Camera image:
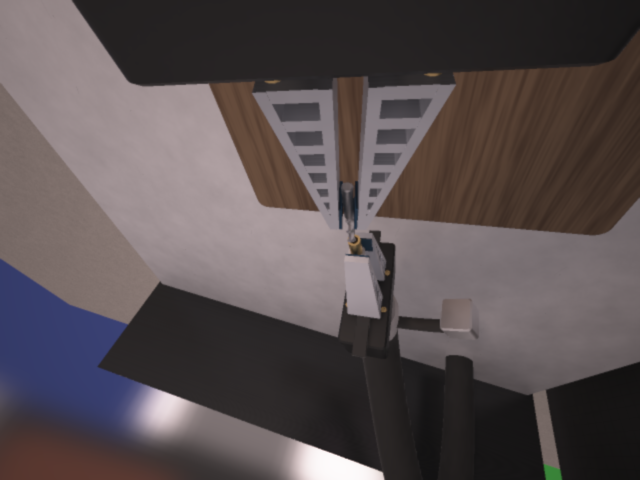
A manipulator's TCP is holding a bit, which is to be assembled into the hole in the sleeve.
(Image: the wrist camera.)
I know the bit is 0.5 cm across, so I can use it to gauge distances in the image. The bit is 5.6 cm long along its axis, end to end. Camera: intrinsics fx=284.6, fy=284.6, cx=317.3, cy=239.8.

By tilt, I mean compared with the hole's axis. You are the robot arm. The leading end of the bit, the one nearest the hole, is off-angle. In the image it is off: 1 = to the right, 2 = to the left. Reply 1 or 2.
2

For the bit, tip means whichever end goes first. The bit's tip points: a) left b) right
a

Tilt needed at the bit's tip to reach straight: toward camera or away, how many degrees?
Toward, 7°

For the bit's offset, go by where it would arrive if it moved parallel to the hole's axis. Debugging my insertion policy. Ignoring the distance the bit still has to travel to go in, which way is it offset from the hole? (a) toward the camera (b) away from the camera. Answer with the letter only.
a
